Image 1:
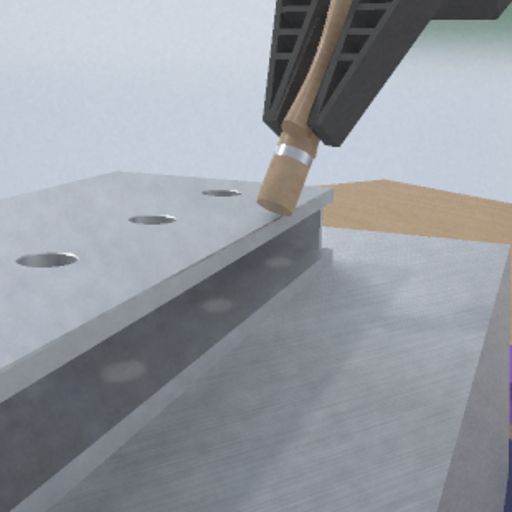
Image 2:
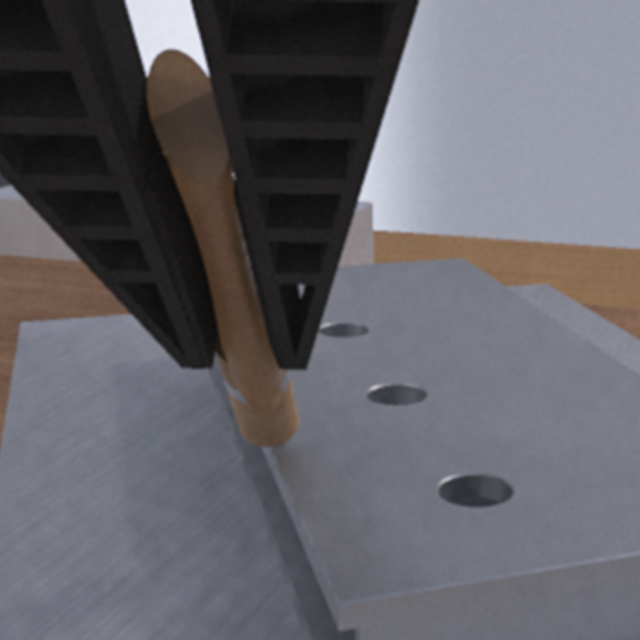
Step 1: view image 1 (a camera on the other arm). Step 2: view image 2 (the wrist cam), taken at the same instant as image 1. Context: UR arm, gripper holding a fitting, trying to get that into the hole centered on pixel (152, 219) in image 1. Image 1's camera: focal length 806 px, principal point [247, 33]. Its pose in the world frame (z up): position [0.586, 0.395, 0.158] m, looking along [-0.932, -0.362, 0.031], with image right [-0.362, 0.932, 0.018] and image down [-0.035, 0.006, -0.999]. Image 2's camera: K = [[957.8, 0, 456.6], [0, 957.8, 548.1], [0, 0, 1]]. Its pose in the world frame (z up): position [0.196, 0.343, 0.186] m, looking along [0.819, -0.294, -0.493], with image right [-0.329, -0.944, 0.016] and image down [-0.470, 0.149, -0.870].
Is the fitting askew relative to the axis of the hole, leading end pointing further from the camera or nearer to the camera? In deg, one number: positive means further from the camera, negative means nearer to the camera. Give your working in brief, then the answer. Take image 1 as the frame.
If it were straight, the fitting would be seen about 80° from end-on
It's seen about 105° from end-on
Its back end leans 105 - 80 = 25° further from the camera, so its leading end points nearer to the camera
So: -25

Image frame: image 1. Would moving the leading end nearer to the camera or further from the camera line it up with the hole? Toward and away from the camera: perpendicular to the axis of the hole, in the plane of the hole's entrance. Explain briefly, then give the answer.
Image 1: leading end at [274, 207], hole at [152, 219]
Image 2: leading end at [269, 424], hole at [396, 394]
Let g be the gap along the axis, d the offset away from image 1's camera, and s the offset to the right in image 1
s ≈ 34.1 mm
In image 1 it looks 3.1 mm out along the axis: 0.98 g + 0.2 d - 0.01 s = 3.1
In image 2 it looks -24.4 mm across the axis (right is positive): 0.63 d - 0.78 s = -24.4
Solving: g = 2.8 mm, d = 3.5 mm
So: Nearer

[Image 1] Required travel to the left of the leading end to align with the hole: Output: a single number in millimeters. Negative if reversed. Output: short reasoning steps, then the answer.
Leading end at [274, 207], hole at [152, 219]
Gap along the axis ≈ 3.0 mm
Pushed straight in, it lands at [274, 218]
Its miss has a component of 121.4 px to the right
Scale that way ≈ 3.57 px/mm
Offset = 121.4 / 3.57 = 34.0 mm
So: 34.0

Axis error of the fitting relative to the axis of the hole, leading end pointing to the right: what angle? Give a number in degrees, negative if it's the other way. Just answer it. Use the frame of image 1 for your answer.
-21
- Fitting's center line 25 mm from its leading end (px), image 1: [303, 130]
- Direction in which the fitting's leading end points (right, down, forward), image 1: [-0.36, 0.83, -0.43]
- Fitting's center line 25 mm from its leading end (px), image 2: [246, 336]
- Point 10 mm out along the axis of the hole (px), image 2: [396, 349]
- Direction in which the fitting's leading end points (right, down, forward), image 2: [-0.02, 0.47, 0.88]
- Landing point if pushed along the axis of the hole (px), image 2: [270, 438]

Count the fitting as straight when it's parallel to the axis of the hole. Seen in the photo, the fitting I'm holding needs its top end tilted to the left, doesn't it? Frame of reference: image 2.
No

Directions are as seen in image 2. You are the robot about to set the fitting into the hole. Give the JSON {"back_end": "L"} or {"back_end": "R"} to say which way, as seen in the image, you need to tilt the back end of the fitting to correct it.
{"back_end": "R"}

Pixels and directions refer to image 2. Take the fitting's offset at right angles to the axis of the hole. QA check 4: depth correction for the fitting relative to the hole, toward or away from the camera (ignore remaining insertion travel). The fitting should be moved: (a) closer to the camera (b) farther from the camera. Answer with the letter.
b
